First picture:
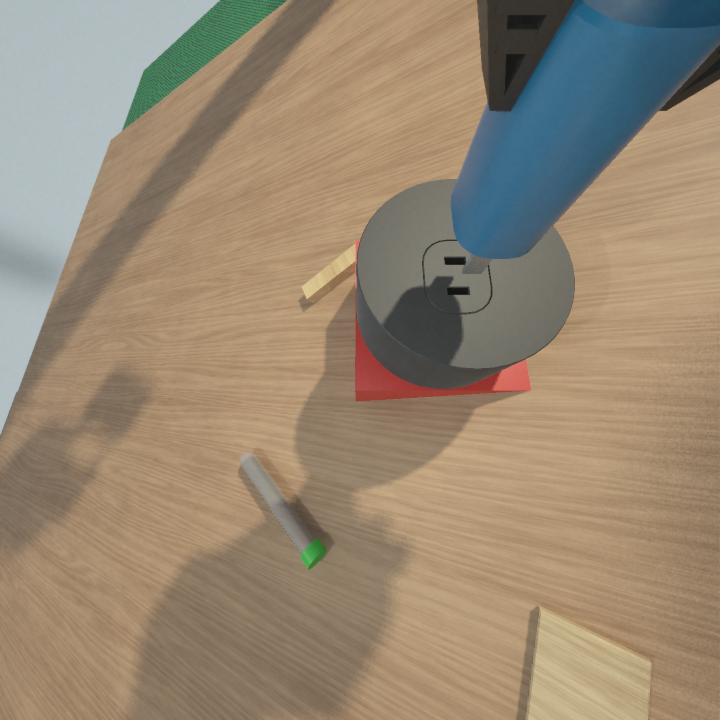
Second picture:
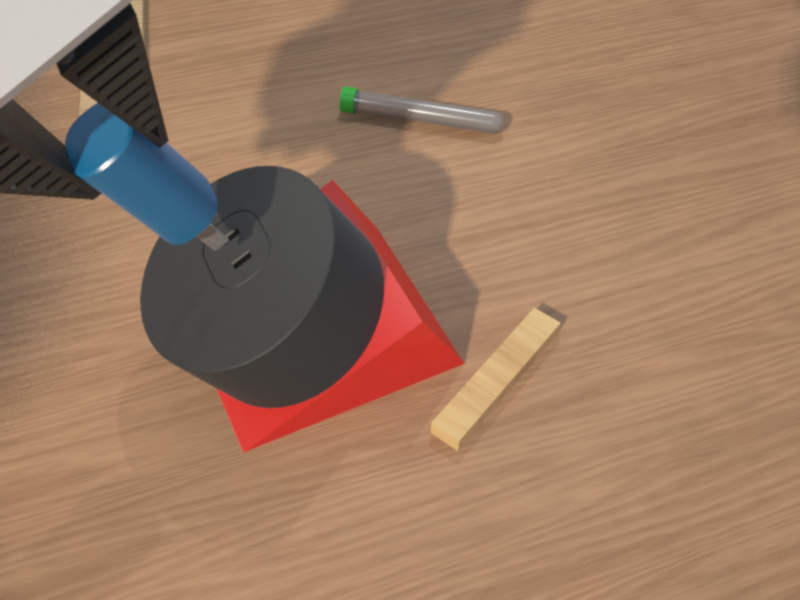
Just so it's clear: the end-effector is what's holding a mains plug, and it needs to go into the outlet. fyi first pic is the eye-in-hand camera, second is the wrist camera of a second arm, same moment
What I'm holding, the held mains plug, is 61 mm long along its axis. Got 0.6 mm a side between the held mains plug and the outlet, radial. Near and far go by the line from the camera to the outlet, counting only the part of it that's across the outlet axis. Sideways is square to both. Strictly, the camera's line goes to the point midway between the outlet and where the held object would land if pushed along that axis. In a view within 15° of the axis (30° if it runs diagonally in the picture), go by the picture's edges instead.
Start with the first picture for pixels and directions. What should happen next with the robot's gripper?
It's lined up and straight, so guide it straight in.
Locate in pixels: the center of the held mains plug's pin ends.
(469, 255)
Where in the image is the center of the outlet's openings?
(456, 275)
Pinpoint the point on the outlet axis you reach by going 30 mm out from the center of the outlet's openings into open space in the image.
(493, 215)
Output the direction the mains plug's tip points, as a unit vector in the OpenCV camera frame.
[0.00, 0.28, 0.96]
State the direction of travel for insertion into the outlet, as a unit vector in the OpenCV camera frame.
[0.00, 0.28, 0.96]
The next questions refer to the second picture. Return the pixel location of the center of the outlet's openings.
(235, 248)
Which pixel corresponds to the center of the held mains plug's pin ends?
(216, 233)
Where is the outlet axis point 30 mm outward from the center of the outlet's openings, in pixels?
(185, 207)
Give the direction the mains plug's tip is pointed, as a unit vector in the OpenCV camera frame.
[0.41, 0.41, 0.81]
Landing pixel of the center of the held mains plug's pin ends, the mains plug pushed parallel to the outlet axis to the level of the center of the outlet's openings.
(235, 248)
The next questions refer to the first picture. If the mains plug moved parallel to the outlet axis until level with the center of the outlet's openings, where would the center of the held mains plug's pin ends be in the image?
(457, 275)
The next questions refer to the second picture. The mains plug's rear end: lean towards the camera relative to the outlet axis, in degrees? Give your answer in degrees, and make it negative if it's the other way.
0
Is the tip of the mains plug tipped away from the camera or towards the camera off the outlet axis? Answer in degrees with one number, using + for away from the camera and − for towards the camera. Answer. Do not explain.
0
